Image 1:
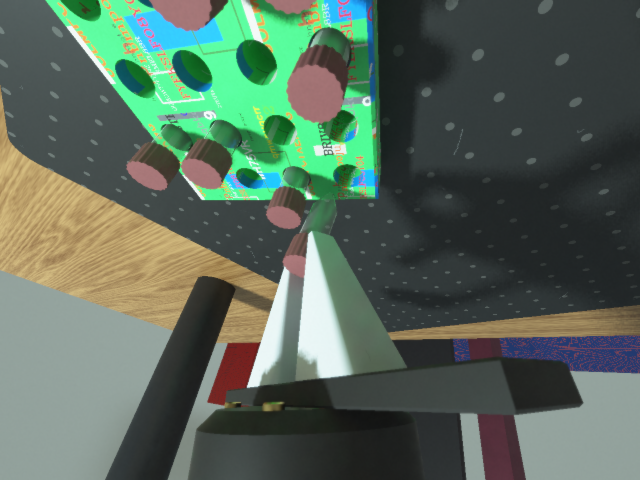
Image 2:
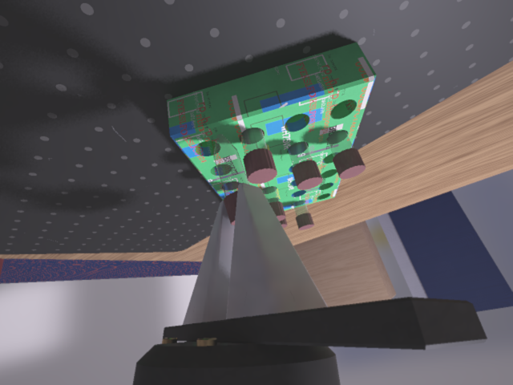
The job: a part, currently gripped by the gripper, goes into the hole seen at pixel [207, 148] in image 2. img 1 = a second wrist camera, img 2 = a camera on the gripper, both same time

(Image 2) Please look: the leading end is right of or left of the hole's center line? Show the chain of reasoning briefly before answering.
Leading end at (219, 135), hole at (207, 148)
Gap along the axis ≈ 1.7 mm
Pushed straight in, it lands at (218, 132)
Its miss has a component of 13.7 px right
Scale that way ≈ 2.03 px/mm
Offset = 13.7 / 2.03 = 6.7 mm
Answer: Right
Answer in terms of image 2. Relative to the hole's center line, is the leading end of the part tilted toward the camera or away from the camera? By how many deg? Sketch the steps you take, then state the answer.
Leading end at (219, 135)
20 mm back along its center line: (231, 172)
If it were straight, that would be at (226, 171)
The difference has a component of 2.3 px away from the camera
At about 1.14 px/mm, that's 2.3 / 1.14 = 2.0 mm
Its tail end leans asin(2.0 / 20) = 6° that way, so its leading end points toward the camera
Answer: Toward, 6°
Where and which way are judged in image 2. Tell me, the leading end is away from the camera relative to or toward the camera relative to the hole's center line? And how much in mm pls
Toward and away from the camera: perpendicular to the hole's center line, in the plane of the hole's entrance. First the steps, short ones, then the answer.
Image 2: leading end at (219, 135), hole at (207, 148)
Image 1: leading end at (330, 194), hole at (347, 176)
Let g be the gap along the axis, d the offset away from image 2's camera, and s the offset to the right in image 2
s ≈ 6.7 mm
In image 2 it looks -5.5 mm out along the axis: 0.81 g + 0.59 d - 0.02 s = -5.5
In image 1 it looks 9.6 mm out along the axis: 0.68 g - 0.74 d + 0.02 s = 9.6
Solving: g = 1.6 mm, d = -11.3 mm
Answer: Toward, 11.3 mm
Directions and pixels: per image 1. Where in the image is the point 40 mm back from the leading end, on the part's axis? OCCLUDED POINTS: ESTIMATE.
(303, 261)
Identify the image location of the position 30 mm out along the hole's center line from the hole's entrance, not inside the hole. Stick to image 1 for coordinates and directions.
(338, 231)
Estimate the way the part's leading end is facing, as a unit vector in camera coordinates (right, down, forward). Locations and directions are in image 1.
[0.26, -0.74, 0.62]
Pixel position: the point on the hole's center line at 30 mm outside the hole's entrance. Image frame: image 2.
(216, 201)
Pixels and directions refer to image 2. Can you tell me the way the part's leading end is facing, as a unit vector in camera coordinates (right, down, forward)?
[-0.32, -0.90, 0.30]
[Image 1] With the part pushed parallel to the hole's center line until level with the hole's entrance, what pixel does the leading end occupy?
(331, 192)
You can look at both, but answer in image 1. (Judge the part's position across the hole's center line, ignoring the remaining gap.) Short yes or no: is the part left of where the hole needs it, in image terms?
Yes
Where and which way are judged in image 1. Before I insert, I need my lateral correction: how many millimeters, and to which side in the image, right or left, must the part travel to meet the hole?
6.0 mm, right
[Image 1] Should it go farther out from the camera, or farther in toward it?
Farther in toward the camera, 11.8 mm.
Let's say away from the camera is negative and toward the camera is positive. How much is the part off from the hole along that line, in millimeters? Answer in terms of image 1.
-11.8 mm
